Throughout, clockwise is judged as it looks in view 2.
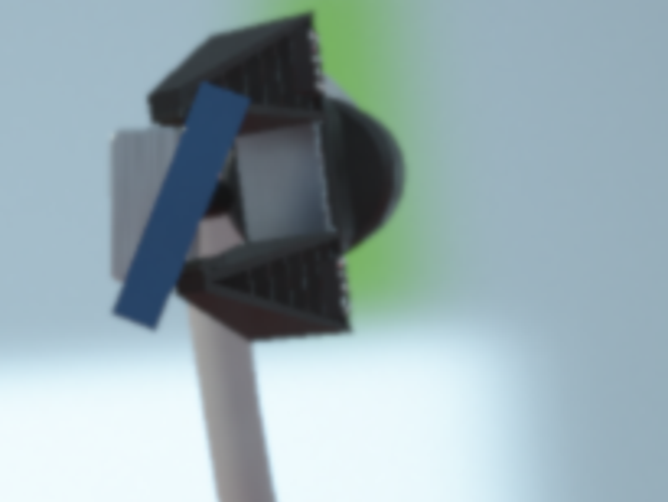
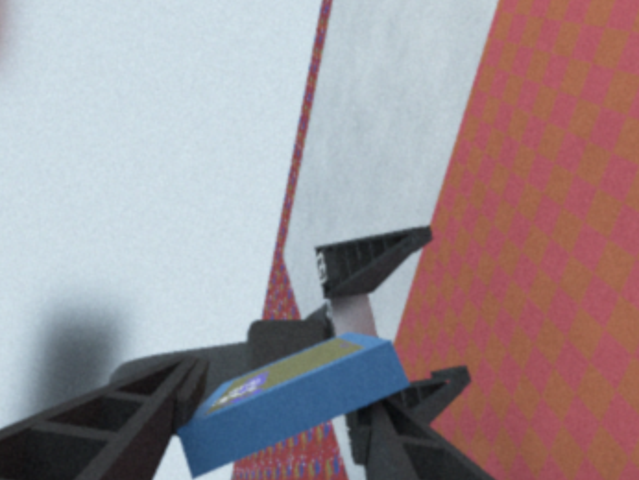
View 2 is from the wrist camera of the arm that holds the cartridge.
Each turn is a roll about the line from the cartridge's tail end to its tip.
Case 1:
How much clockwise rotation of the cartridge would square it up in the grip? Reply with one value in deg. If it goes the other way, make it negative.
29.8

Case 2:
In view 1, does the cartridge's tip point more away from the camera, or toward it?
Toward

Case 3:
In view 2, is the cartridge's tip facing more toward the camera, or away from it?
Away
